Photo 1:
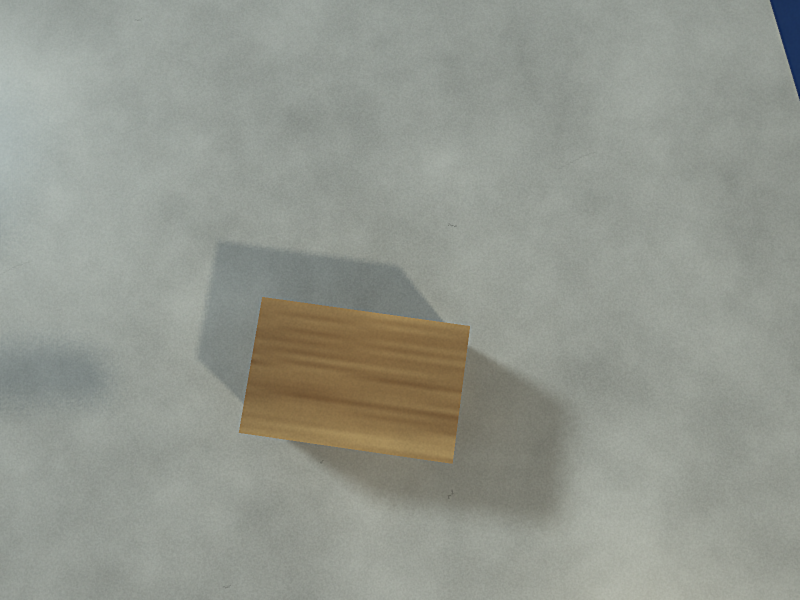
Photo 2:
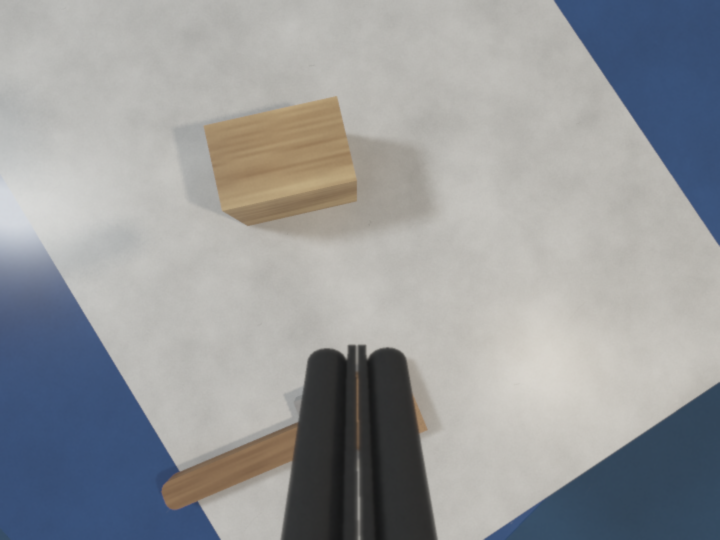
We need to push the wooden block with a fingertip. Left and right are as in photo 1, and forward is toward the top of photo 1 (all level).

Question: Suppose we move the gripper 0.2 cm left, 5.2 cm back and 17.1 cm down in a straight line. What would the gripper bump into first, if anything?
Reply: Nothing
